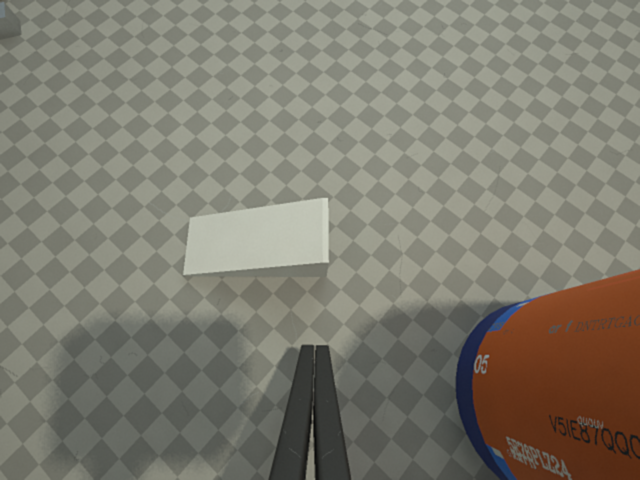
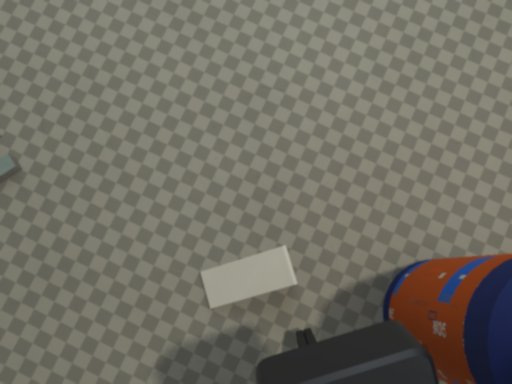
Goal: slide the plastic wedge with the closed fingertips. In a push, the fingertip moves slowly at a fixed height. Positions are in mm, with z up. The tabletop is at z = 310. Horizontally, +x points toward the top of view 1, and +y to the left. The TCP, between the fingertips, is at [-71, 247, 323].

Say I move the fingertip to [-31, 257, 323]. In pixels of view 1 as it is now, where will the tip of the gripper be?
[287, 245]

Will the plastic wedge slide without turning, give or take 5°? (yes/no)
no
